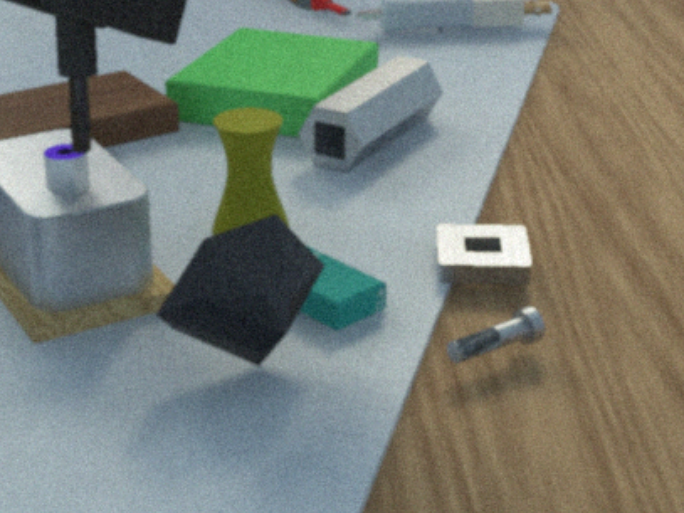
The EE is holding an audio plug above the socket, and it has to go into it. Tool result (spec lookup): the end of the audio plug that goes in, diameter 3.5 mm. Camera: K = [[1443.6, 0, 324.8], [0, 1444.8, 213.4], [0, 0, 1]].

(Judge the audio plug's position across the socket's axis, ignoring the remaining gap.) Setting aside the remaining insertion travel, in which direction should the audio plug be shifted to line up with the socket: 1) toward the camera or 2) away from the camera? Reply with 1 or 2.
2
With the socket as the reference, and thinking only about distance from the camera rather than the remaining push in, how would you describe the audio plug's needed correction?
Further from the camera
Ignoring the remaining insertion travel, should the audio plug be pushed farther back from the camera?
Yes.
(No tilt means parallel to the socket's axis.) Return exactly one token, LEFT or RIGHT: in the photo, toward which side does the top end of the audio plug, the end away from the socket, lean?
RIGHT
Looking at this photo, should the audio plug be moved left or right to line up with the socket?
It should be moved left.
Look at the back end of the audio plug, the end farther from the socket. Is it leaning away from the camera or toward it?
Away
